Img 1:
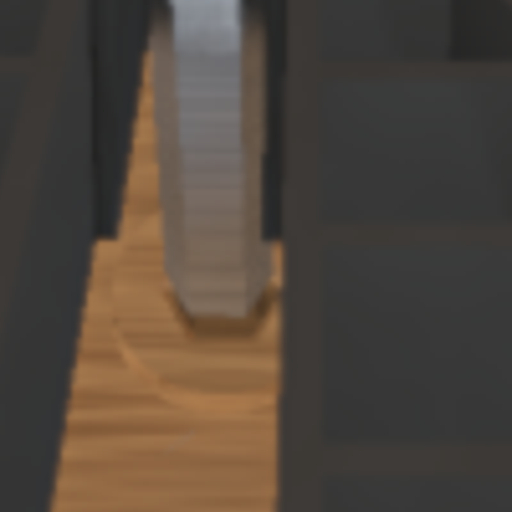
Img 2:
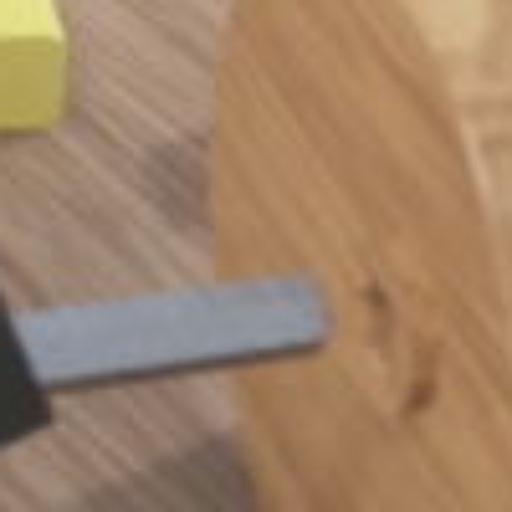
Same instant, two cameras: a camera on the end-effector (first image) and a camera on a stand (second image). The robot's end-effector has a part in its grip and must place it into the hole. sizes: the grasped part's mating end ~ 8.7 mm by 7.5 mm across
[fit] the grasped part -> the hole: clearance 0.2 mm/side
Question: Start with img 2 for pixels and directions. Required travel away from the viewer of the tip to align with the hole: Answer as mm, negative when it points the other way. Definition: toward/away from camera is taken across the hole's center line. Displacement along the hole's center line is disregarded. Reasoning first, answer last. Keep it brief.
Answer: Img 2: tip at (317, 313), hole at (376, 327)
Img 1: tip at (219, 276), hole at (224, 287)
Let g be the gap along the axis, d the offset away from img 2's camera, and s the offset downward in img 2
s ≈ -2.3 mm
In img 2 it looks 5.7 mm out along the axis: 0.94 g + 0.35 d = 5.7
In img 1 it looks -0.4 mm across the axis (right is positive): 0.83 d - 0.55 s = -0.4
Solving: g = 6.8 mm, d = -2.0 mm
=> 2.0

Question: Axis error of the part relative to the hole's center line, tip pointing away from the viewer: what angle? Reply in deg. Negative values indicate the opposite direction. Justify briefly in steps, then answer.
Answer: If it were straight, the part would be seen about 71° from end-on
It's seen about 71° from end-on
Its tail end leans 71 - 71 = 0°
=> 0
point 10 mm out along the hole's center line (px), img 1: (222, 219)
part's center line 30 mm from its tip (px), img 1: (211, 40)
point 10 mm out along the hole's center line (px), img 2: (286, 340)
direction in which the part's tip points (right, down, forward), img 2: [0.96, -0.12, 0.26]
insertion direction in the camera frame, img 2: [0.96, -0.12, 0.26]
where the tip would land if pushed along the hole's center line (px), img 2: (380, 304)
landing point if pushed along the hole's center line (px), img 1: (221, 321)
